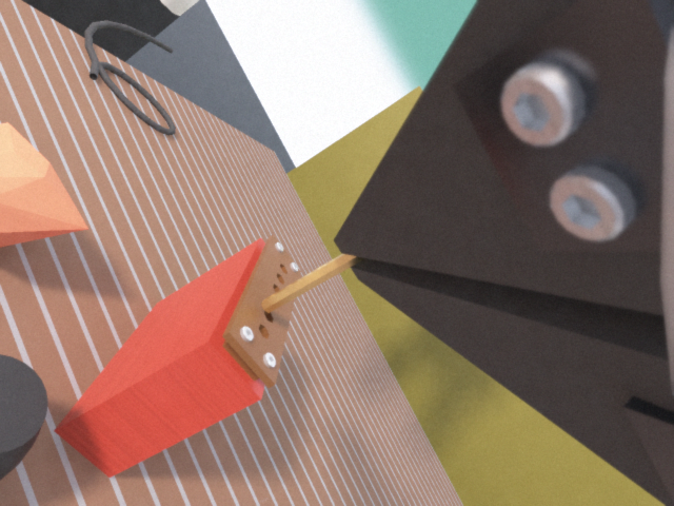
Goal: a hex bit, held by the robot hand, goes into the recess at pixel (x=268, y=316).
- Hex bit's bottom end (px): (265, 306)
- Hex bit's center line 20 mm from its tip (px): (309, 281)
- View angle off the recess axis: 64°
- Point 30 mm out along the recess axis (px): (339, 275)
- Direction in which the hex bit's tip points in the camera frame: [-0.79, 0.46, 0.41]
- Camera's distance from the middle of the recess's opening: 15.4 cm
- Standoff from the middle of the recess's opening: 2.2 mm
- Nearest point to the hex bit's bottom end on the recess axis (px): (273, 313)
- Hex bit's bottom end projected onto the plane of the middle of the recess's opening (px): (260, 309)

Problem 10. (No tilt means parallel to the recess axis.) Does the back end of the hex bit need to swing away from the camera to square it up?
Yes

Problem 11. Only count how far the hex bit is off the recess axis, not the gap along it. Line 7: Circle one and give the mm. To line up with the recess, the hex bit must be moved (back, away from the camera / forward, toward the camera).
Back, away from the camera, 3.0 mm

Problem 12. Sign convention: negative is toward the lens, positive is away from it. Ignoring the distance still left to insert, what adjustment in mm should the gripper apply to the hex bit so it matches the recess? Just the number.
3.0

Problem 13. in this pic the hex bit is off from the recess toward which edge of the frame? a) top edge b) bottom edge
a

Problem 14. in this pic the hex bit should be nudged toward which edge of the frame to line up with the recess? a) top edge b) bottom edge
b

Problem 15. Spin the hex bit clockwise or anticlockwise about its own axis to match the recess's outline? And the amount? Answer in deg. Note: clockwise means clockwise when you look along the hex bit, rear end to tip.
Can't tell exactly from this view: somewhere between 16° clockwise and 18° anticlockwise. I'd look again from closer, or from another side.
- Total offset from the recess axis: 4.5 mm
